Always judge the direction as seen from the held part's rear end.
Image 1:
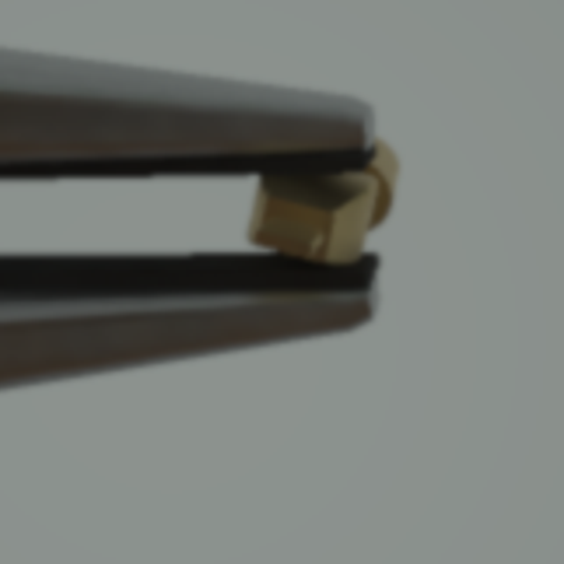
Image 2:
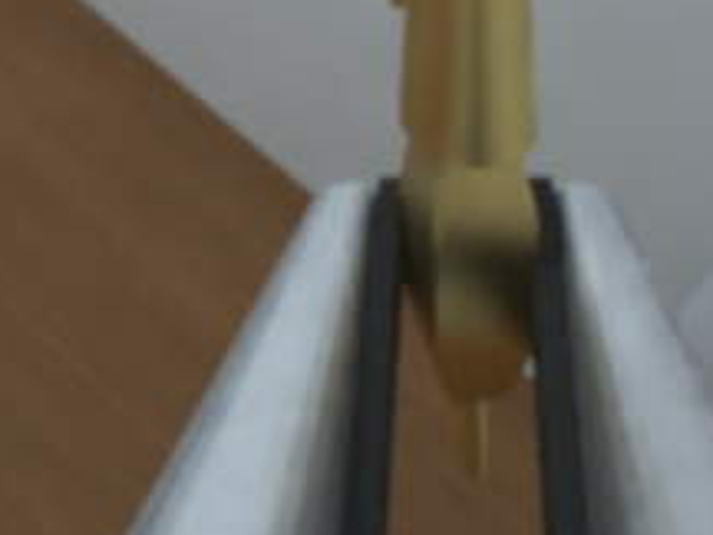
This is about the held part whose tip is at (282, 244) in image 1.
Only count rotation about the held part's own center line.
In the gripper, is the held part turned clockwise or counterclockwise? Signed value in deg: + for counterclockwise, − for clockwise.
15
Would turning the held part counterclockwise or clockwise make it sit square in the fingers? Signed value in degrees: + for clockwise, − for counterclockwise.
15
